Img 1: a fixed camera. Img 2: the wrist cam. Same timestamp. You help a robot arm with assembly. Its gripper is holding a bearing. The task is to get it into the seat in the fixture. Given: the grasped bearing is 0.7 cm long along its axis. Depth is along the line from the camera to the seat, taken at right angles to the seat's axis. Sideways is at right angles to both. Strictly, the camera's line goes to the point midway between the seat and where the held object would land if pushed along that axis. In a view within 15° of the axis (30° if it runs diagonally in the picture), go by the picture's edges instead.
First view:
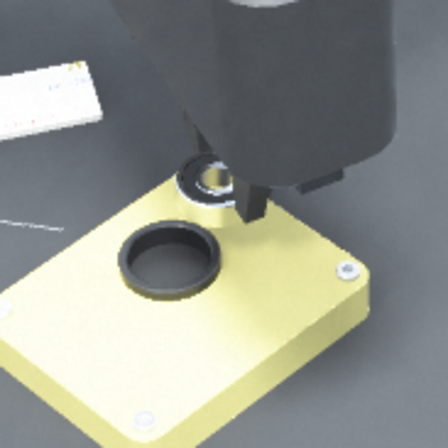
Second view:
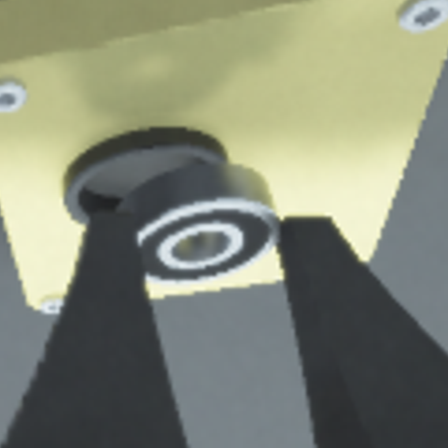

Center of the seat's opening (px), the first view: [169, 254]
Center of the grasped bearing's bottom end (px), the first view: [217, 197]
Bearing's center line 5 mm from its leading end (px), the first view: [217, 183]
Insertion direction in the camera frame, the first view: [0.05, 0.61, 0.79]
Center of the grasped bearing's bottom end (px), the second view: [189, 208]
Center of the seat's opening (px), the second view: [146, 194]
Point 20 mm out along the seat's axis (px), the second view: [168, 301]
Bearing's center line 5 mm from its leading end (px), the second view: [198, 237]
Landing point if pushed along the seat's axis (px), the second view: [173, 139]
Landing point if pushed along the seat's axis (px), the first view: [220, 233]
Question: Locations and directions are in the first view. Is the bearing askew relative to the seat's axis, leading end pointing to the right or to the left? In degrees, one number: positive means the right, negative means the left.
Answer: -3
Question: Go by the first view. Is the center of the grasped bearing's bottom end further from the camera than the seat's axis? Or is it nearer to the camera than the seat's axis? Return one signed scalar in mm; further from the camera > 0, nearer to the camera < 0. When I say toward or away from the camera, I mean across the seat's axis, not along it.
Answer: 5.8
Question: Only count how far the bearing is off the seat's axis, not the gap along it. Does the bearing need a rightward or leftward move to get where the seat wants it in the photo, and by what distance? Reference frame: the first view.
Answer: Leftward, 13.8 mm
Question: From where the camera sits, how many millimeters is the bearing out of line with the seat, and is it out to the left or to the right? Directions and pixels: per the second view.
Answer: 5.7 mm, to the right
